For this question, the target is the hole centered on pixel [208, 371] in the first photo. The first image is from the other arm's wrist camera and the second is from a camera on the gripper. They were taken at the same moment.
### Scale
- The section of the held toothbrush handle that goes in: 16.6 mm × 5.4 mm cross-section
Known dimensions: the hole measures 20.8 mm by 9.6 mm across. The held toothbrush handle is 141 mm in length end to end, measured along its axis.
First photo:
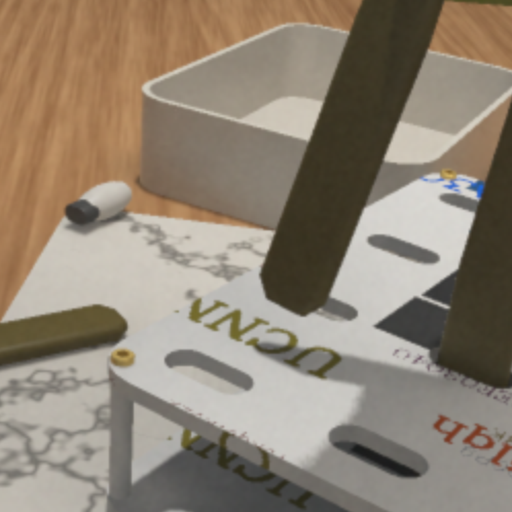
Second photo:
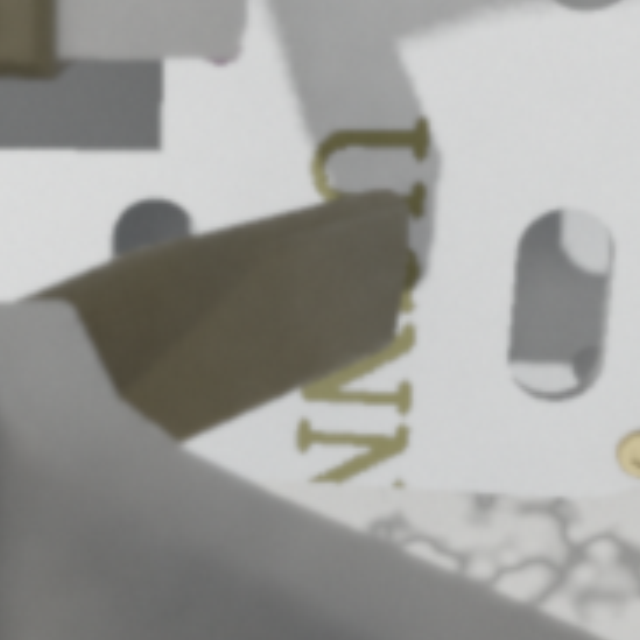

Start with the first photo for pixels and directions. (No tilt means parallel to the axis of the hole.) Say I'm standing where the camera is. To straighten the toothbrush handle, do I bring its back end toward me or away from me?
Toward

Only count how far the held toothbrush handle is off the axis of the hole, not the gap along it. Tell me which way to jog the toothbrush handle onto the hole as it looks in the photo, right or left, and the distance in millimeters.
Left, 14 millimeters

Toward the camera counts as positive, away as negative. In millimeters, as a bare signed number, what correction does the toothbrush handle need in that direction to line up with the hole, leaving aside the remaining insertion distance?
12

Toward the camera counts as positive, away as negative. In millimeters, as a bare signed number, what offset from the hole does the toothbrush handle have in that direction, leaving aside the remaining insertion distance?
-12

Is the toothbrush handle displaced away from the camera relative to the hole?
Yes

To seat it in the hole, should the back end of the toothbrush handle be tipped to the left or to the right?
left

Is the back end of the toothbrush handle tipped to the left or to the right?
right

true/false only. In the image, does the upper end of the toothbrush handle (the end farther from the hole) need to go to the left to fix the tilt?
true
